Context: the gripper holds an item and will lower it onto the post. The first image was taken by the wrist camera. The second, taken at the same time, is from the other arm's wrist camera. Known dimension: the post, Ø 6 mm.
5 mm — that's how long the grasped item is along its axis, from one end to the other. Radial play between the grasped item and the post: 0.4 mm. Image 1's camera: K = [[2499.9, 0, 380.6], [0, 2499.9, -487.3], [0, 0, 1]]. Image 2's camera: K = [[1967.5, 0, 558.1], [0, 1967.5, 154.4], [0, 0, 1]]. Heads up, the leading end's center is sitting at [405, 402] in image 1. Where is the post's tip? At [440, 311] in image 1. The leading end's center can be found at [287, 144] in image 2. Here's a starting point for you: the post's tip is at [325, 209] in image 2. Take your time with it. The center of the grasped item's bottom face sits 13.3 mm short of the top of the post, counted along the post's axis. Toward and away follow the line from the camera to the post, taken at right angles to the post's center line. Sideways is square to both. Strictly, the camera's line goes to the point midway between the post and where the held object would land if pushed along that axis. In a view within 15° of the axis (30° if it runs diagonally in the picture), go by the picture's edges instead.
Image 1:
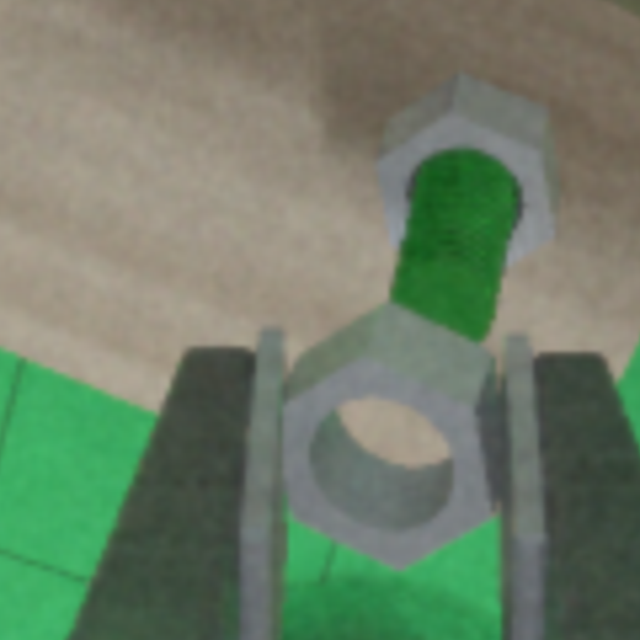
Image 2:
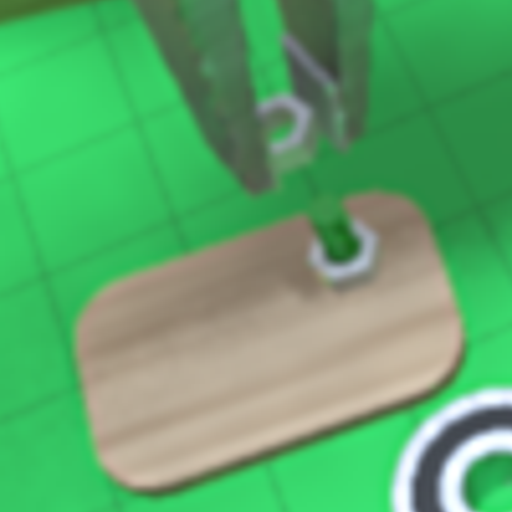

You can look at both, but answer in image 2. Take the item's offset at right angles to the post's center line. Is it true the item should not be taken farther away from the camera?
Yes
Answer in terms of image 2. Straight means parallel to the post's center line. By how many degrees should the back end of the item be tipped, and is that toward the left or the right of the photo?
5°, toward the right.
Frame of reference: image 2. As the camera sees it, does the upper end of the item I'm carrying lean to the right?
No
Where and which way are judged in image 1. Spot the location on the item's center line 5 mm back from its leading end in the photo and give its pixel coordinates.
[382, 463]
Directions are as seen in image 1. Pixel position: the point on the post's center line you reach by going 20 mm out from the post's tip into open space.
[384, 566]
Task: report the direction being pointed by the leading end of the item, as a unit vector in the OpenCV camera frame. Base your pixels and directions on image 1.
[0.22, -0.23, 0.95]
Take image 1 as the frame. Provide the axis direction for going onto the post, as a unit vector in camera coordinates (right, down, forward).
[0.15, -0.28, 0.95]
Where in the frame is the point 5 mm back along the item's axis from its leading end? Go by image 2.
[275, 125]
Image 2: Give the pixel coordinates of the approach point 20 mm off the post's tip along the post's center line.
[290, 133]
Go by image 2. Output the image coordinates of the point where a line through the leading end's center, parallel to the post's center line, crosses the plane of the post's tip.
[310, 194]
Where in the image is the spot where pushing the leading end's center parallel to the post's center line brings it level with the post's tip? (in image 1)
[440, 247]
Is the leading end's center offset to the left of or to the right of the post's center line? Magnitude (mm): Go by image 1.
left, 0.7 mm
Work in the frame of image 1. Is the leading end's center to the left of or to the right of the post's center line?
left
